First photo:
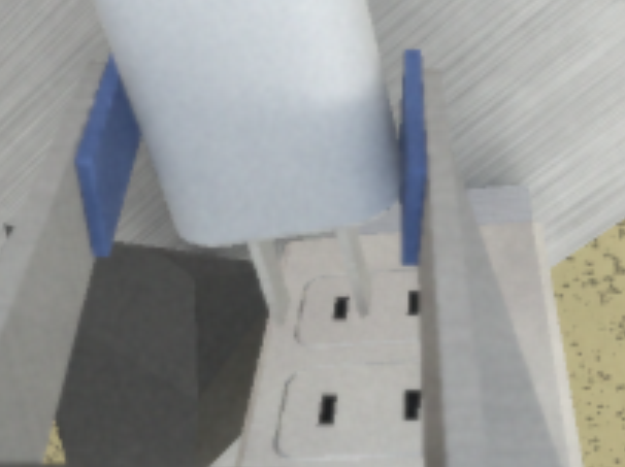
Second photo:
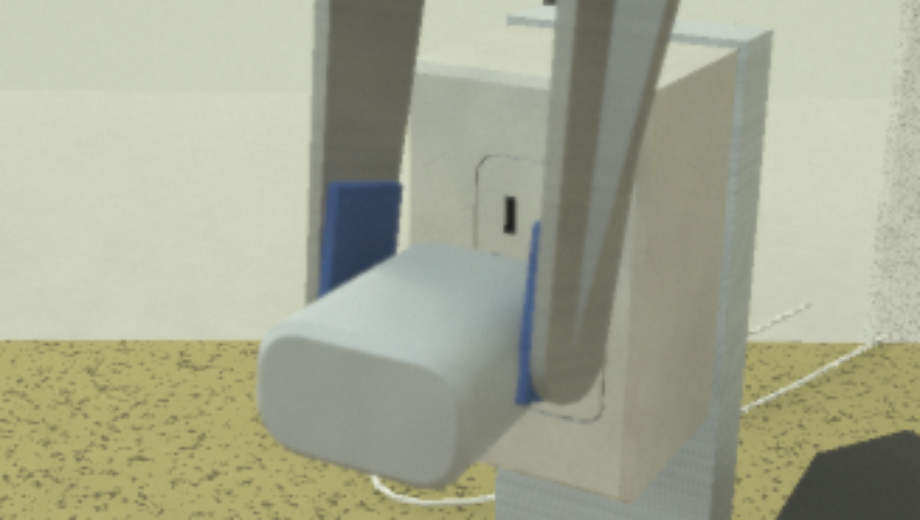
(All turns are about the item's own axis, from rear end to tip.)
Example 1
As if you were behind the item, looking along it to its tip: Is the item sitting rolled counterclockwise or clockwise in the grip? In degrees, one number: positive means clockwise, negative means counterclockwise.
5
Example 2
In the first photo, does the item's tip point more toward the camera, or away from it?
away
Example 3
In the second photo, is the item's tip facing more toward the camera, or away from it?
away
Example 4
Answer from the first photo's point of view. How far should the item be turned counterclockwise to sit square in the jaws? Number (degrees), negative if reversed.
5
